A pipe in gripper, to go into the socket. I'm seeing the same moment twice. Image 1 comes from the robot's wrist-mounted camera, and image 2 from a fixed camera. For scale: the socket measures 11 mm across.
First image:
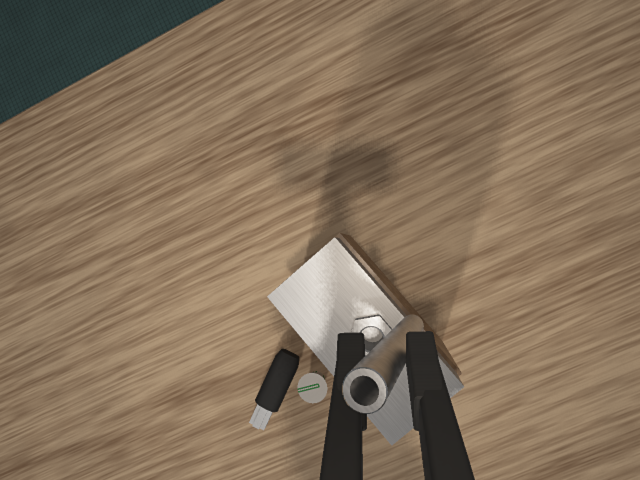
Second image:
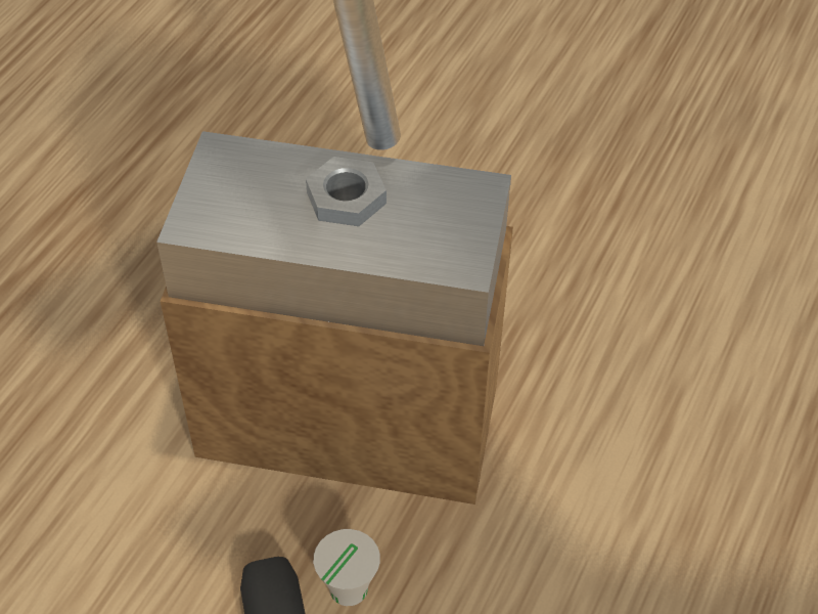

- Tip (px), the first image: (412, 325)
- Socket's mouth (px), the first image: (371, 339)
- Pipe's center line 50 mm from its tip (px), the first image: (399, 342)
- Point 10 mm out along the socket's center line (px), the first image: (370, 343)
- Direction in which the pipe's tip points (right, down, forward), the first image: [0.27, 0.05, 0.96]
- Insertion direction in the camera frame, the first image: [0.13, 0.01, 0.99]
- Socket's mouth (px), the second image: (345, 184)
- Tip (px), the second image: (383, 136)
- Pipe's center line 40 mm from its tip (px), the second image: (360, 31)
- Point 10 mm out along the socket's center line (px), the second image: (344, 158)
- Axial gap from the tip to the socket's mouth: 2 mm
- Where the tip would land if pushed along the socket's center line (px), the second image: (383, 141)
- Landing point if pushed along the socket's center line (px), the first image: (412, 324)
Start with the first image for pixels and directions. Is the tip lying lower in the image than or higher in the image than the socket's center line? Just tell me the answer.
Higher
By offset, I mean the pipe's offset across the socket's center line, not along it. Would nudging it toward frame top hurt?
Yes
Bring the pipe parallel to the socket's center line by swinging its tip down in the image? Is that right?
No
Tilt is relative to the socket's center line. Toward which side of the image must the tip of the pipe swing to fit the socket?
Left
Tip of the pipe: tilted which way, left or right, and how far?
8.3° to the right
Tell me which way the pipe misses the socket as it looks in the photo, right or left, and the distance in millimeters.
Right, 18 millimeters
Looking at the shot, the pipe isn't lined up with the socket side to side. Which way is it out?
Right
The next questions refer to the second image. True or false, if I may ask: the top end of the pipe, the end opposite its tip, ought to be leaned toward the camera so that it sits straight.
False
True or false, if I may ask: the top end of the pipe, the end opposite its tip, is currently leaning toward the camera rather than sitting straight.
True
